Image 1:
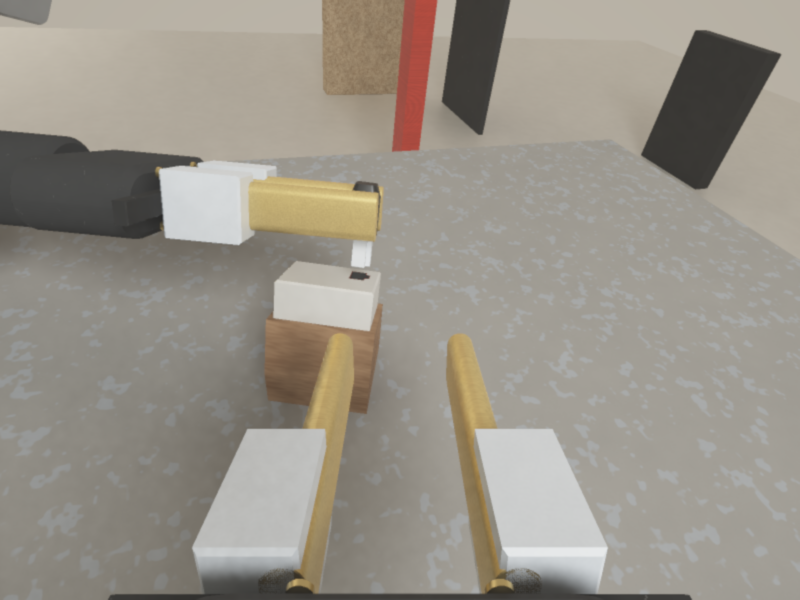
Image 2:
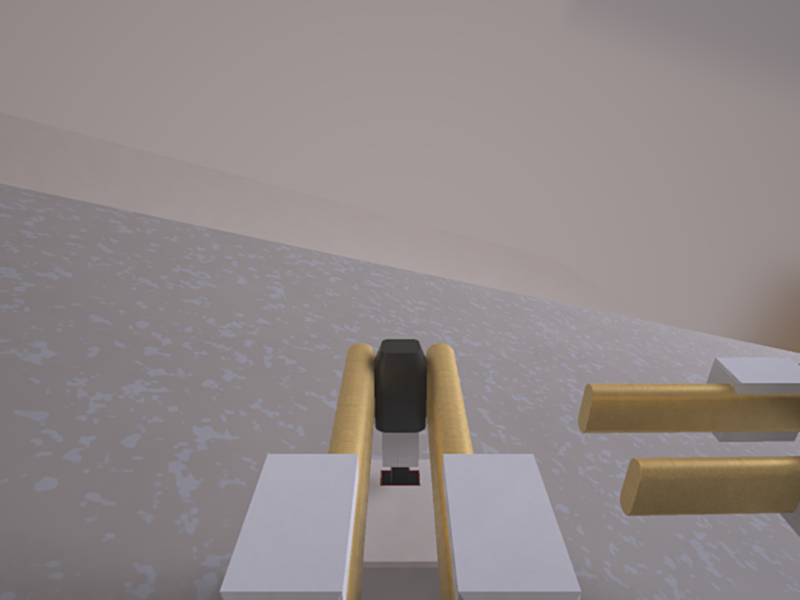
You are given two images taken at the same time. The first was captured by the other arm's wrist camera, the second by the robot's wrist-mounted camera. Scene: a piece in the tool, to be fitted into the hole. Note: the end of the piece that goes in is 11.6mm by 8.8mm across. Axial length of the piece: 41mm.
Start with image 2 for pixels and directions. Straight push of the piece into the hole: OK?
Yes. It's lined up and straight, so guide it straight in.
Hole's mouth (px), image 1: (358, 275)
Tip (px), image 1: (359, 264)
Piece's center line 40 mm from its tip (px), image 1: (366, 185)
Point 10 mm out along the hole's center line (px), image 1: (359, 257)
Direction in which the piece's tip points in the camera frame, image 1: [-0.12, 0.93, 0.34]
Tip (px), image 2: (400, 461)
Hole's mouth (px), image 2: (400, 477)
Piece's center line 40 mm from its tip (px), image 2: (400, 349)
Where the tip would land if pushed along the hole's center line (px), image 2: (400, 477)
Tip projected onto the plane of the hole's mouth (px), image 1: (358, 275)
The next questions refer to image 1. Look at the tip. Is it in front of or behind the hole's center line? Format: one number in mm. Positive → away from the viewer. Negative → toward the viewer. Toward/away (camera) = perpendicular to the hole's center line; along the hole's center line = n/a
0
